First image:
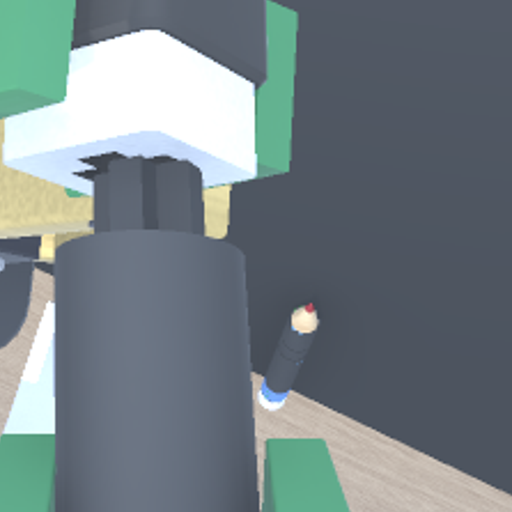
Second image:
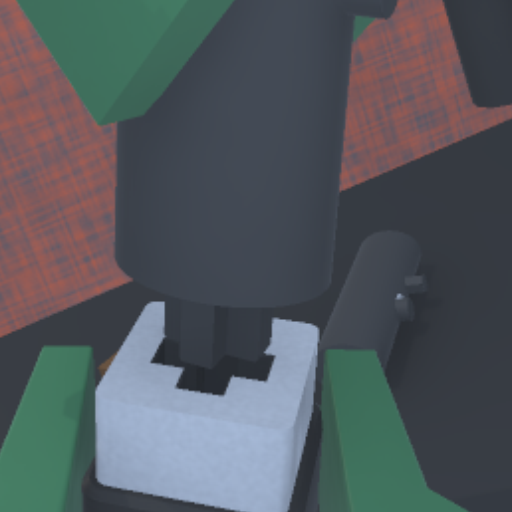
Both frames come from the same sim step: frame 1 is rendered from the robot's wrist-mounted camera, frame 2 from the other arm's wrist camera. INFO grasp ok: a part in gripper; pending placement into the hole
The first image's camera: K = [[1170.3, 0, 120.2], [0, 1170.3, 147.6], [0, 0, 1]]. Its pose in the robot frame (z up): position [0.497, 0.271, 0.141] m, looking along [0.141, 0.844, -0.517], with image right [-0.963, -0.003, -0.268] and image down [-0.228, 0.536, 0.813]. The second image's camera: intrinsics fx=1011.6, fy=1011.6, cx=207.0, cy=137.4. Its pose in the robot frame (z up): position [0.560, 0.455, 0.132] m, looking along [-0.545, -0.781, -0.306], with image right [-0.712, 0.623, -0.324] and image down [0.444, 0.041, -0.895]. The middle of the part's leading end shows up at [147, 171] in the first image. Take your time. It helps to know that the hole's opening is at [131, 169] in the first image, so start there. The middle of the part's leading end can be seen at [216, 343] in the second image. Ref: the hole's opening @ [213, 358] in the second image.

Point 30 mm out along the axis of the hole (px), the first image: [127, 467]
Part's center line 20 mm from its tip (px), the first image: [153, 366]
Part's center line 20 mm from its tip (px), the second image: [226, 164]
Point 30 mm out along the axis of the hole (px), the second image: [223, 82]
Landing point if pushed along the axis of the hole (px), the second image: [216, 347]
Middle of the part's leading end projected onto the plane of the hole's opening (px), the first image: [147, 166]

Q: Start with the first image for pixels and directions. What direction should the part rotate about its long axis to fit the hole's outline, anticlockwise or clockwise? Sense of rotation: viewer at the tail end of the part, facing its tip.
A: Anticlockwise

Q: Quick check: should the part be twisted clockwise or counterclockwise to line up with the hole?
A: counterclockwise

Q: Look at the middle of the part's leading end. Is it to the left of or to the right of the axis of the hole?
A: Right

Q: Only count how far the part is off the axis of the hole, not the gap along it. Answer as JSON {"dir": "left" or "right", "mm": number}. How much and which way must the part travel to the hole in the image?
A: {"dir": "left", "mm": 1.7}

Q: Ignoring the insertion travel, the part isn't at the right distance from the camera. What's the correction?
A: Move it farther from the camera.

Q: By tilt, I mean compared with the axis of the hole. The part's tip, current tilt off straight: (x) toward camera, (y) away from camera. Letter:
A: y

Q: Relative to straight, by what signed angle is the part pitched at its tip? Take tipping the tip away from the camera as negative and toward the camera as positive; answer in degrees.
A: -2°

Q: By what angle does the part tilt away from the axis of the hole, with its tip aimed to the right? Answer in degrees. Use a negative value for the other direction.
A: -2

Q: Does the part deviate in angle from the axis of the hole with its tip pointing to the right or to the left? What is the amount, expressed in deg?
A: 2° left
